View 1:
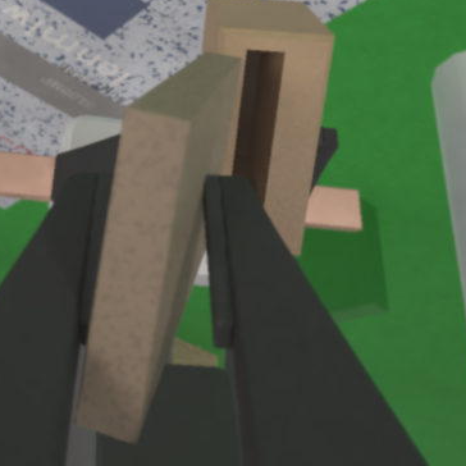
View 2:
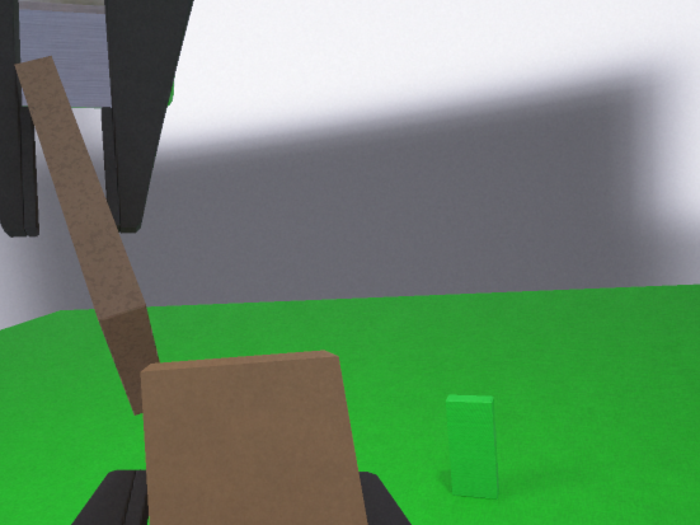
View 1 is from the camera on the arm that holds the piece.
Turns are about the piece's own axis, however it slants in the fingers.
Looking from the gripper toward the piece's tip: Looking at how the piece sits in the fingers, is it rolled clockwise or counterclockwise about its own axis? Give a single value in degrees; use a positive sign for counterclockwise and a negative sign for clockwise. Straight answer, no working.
-9
